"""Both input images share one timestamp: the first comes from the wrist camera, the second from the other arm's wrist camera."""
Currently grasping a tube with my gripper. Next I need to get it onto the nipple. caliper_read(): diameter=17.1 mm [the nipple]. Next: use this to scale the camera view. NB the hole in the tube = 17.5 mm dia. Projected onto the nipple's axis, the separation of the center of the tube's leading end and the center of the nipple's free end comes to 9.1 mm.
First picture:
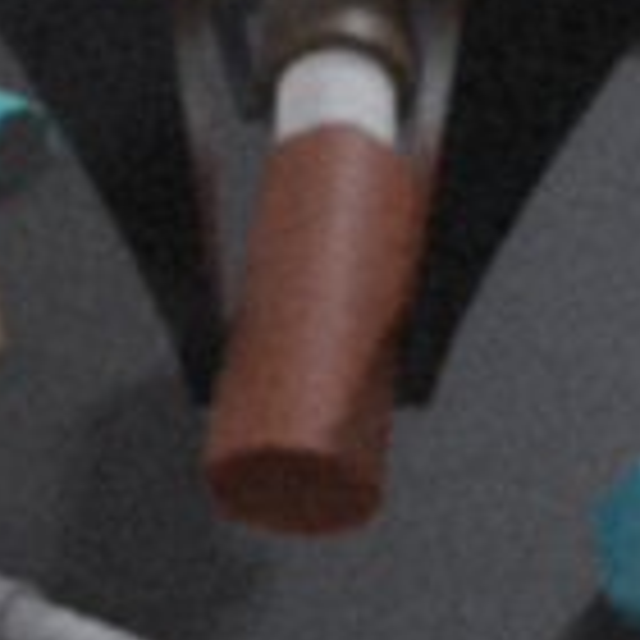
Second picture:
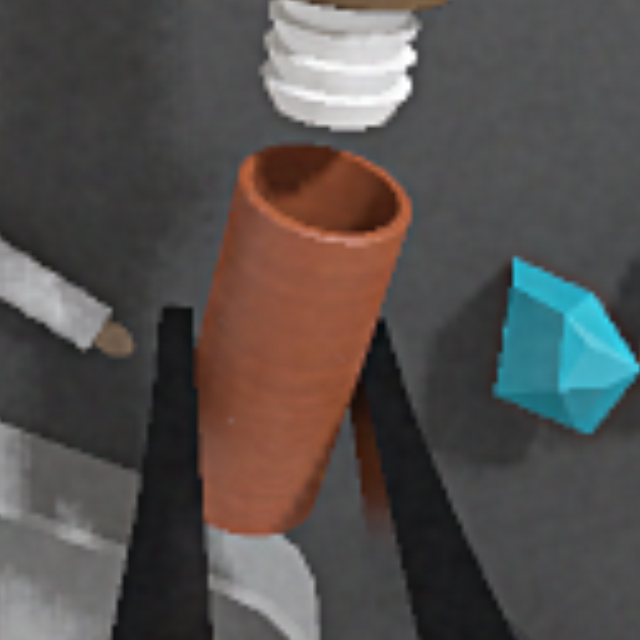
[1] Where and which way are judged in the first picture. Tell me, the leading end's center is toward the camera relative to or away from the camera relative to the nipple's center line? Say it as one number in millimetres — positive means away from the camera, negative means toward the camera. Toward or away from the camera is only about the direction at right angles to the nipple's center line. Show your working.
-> The first picture: leading end at (336, 179), nipple at (336, 158)
The second picture: leading end at (326, 189), nipple at (332, 105)
Let g be the gap along the axis, d the offset away from the first picture's camera, and s the offset to the right in the first picture
s ≈ 0.1 mm
In the first picture it looks 2.8 mm out along the axis: 0.6 g + 0.8 d = 2.8
In the second picture it looks 9.6 mm out along the axis: 0.93 g - 0.35 d - 0.05 s = 9.6
Solving: g = 9.1 mm, d = -3.3 mm
Final answer: -3.3
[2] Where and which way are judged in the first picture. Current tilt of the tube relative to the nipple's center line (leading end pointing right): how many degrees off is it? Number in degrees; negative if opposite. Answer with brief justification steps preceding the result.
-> Leading end at (336, 179)
30 mm back along its center line: (309, 361)
If it were straight, that would be at (337, 340)
The difference has a component of 28.4 px left
At about 8.61 px/mm, that's 28.4 / 8.61 = 3.3 mm
Its tail end leans asin(3.3 / 30) = 6° that way, so its leading end points right
Final answer: 6
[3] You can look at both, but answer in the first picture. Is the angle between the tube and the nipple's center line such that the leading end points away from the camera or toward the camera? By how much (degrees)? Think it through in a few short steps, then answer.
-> If it were straight, the tube would be seen about 38° from end-on
It's seen about 46° from end-on
Its tail end leans 46 - 38 = 8° away from the camera, so its leading end points toward the camera
Final answer: Toward, 8°
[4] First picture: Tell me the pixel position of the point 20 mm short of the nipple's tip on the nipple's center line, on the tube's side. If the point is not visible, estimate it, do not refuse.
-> (336, 252)
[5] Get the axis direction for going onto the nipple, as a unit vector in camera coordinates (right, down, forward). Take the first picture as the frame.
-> [0.01, -0.84, 0.53]
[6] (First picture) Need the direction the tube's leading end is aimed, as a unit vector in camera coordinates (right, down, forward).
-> [0.11, -0.90, 0.41]
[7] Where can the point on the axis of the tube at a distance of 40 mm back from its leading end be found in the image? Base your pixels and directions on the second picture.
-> (254, 439)
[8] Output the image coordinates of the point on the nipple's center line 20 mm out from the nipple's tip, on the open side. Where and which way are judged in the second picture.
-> (312, 259)
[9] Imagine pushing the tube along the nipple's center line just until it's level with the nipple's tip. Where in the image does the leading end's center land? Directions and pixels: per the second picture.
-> (336, 116)
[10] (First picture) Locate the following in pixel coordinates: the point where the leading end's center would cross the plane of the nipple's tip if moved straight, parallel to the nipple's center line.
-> (336, 140)
